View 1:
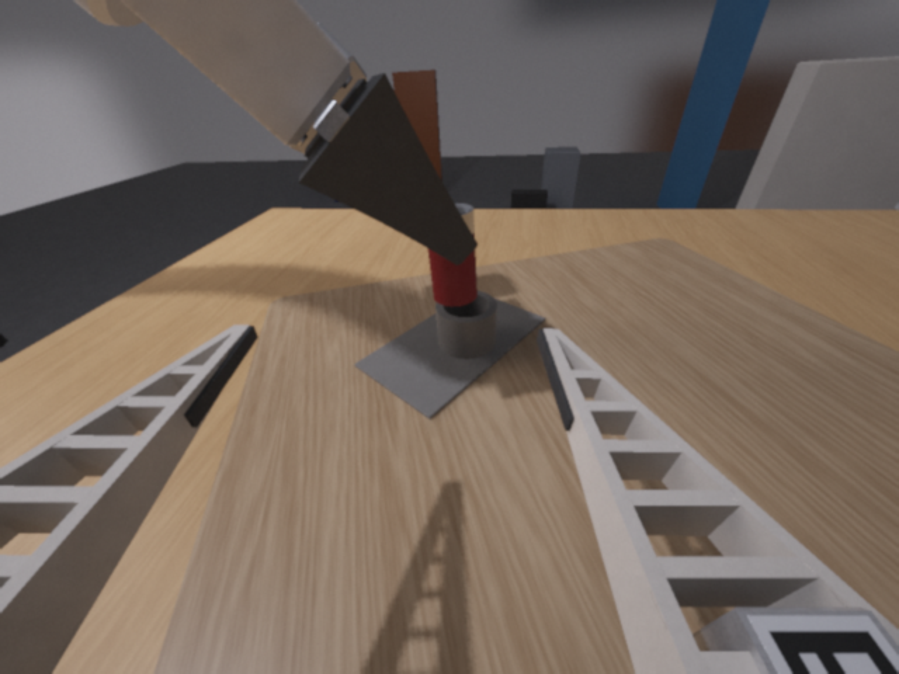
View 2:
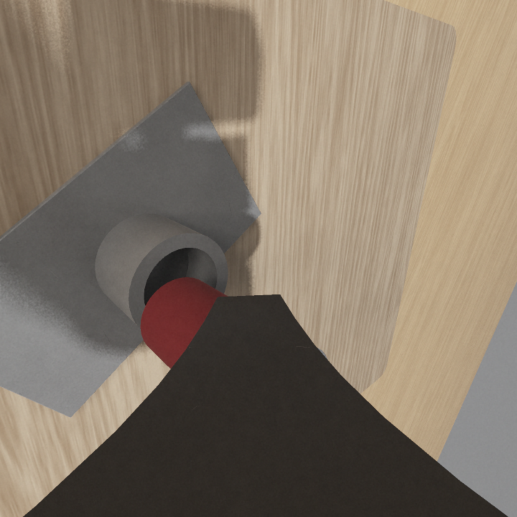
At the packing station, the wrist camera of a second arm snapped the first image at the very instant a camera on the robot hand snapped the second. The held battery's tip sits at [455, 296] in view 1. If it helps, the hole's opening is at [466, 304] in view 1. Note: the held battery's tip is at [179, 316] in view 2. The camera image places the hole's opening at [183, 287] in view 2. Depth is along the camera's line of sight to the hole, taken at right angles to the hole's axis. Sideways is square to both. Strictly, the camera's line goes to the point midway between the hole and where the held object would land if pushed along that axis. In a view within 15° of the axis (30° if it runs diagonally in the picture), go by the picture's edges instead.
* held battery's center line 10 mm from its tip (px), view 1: [454, 280]
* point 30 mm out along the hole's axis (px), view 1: [465, 259]
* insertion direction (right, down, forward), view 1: [0.05, 0.80, 0.60]
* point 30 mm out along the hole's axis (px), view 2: [238, 325]
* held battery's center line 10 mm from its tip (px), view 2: [196, 328]
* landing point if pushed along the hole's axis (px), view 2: [164, 303]
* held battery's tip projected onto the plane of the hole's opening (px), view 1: [456, 309]
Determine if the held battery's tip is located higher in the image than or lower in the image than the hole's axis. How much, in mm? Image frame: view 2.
8 mm lower
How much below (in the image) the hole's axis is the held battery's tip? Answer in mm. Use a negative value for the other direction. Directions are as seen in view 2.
8
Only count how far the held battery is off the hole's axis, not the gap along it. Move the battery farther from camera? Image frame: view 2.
Yes
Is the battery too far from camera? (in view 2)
No
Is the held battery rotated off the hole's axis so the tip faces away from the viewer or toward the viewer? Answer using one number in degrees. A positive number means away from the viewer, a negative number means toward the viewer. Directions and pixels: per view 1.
-3
